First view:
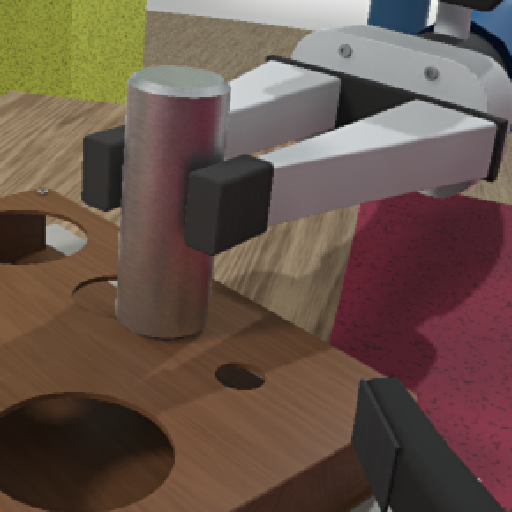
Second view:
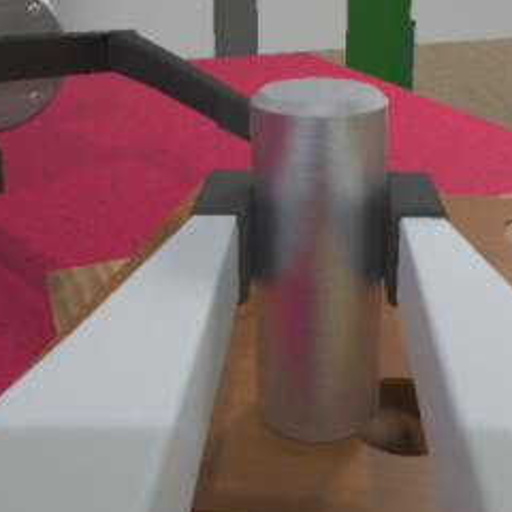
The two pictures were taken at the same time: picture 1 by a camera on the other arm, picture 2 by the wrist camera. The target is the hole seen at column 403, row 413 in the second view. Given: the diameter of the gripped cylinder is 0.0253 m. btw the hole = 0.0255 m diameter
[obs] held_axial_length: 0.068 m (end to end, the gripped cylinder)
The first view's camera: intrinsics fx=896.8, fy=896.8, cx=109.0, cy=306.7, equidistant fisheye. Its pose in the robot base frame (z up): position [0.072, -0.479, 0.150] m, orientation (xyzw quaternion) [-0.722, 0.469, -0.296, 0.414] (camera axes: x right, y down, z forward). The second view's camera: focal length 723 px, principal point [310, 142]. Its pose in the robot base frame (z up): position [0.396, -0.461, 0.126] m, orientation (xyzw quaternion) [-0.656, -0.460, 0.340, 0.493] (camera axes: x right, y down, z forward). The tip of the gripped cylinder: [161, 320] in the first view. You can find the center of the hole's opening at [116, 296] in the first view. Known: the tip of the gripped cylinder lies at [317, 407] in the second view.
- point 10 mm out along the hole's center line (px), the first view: [117, 264]
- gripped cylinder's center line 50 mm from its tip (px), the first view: [174, 145]
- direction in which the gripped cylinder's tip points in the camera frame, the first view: [-0.04, 0.87, 0.48]
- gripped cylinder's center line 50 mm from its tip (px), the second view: [318, 182]
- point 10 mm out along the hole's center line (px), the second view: [406, 371]
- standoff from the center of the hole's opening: 0 mm
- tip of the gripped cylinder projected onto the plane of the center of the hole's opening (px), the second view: [317, 408]
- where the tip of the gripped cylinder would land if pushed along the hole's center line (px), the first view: [161, 320]
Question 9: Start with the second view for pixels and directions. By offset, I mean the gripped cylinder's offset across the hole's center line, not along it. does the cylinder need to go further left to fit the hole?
no
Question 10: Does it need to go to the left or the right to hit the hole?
right
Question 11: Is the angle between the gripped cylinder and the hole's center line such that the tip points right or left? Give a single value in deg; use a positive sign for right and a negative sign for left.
0
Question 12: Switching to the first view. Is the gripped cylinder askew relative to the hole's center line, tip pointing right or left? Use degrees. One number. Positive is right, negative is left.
0
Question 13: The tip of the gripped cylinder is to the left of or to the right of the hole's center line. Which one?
right
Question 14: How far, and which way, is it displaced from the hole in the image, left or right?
13 mm right
